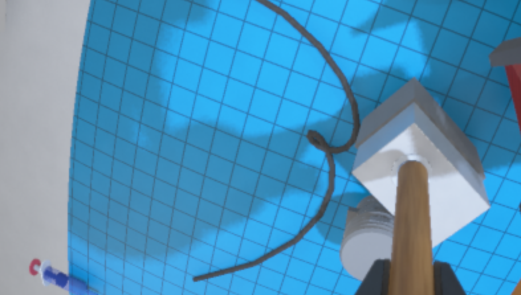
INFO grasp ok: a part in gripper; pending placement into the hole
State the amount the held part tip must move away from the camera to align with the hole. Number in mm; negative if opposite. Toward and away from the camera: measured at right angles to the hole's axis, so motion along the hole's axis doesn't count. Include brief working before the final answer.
Tip at (412, 174), hole at (411, 174)
Gap along the axis ≈ 16.0 mm
Pushed straight in, it lands at (412, 158)
Its miss has a component of 15.3 px toward the camera
Scale that way ≈ 2.04 px/mm
Offset = 15.3 / 2.04 = 7.5 mm
Final answer: 7.5
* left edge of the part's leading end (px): (400, 173)
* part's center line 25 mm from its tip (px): (412, 202)
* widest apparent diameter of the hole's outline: 31 px
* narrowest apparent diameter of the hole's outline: 28 px
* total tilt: 0°
